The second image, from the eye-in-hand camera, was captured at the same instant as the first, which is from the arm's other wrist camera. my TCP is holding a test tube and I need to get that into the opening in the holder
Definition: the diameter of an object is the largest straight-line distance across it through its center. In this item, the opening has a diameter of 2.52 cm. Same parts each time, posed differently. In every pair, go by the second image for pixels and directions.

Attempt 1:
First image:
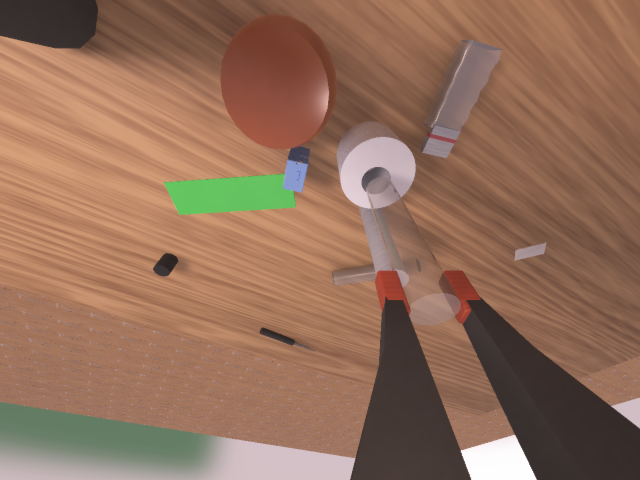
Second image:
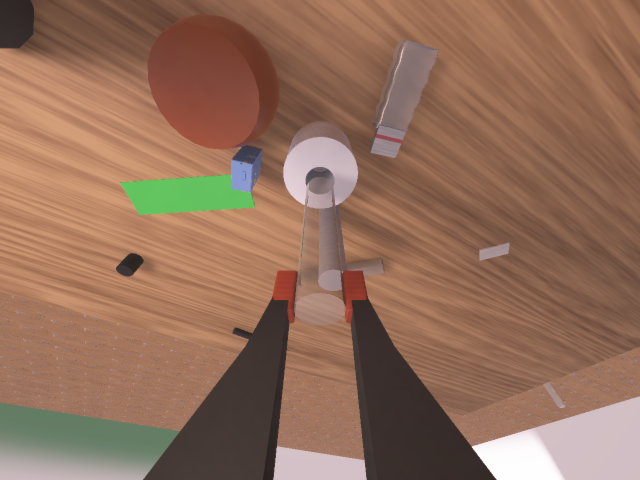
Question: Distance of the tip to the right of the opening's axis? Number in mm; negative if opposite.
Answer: 0

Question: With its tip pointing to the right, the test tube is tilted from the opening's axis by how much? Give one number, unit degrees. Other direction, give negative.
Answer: 0

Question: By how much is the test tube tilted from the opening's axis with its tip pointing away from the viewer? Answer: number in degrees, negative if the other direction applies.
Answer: 0

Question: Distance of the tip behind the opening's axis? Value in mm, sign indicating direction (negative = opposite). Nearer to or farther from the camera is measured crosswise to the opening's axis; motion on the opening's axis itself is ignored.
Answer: 0
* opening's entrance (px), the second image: (320, 181)
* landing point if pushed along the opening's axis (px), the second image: (320, 181)

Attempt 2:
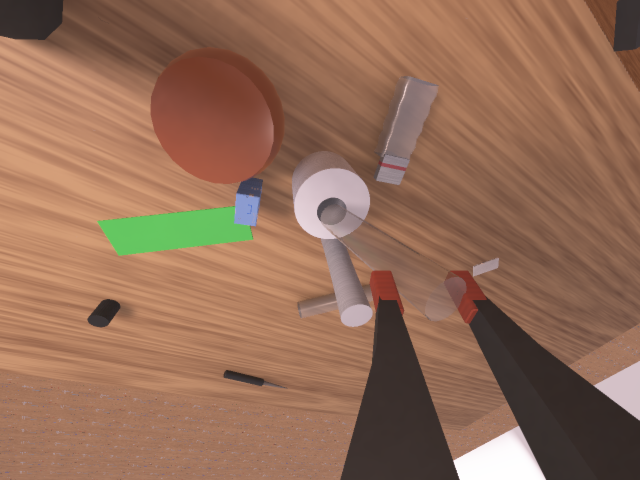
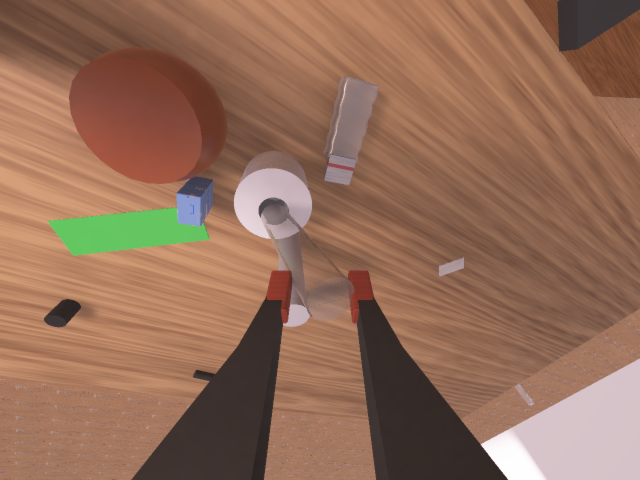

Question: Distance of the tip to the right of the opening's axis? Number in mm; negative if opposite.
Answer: 1

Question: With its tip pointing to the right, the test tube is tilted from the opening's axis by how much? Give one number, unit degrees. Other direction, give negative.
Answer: -12

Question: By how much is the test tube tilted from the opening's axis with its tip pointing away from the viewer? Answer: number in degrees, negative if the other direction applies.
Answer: 10

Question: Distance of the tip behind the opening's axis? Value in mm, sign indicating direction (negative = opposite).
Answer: 3
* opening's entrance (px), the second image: (273, 211)
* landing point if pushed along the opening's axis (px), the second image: (274, 215)

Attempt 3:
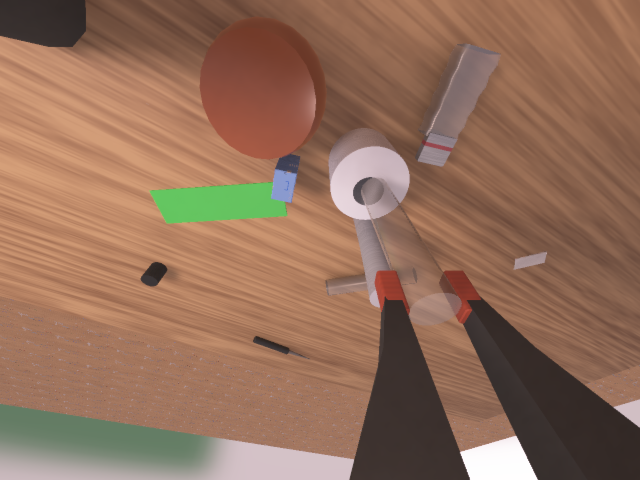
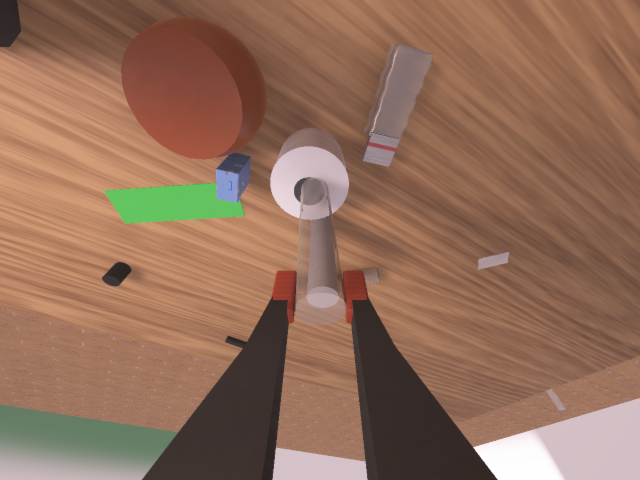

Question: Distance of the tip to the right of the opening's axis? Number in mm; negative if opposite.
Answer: 4

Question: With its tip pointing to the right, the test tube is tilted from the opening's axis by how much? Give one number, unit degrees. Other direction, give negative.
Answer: -2

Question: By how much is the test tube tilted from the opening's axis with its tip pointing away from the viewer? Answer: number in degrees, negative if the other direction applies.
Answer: 0

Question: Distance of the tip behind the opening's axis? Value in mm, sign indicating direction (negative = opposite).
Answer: -2
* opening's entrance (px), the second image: (309, 191)
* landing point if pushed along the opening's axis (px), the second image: (314, 189)
